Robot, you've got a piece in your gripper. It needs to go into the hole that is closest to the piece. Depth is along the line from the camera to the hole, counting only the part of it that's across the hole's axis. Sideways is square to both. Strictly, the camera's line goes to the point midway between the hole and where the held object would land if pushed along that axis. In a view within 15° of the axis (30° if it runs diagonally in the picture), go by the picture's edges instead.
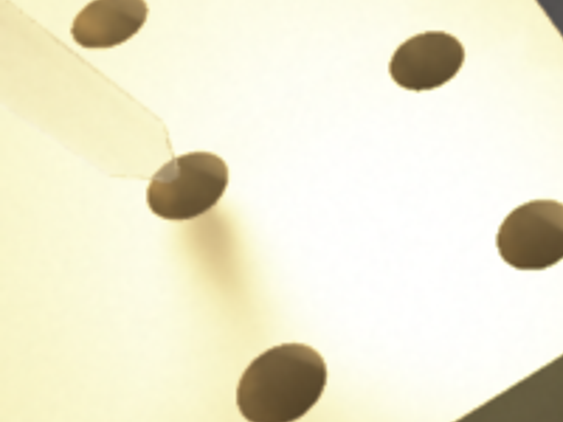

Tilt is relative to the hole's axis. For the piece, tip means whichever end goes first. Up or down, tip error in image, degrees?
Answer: Up 5°
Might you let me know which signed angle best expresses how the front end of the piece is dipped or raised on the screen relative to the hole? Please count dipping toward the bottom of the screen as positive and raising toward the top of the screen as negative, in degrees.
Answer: -5°
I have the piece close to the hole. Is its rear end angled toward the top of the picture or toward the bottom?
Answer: Bottom
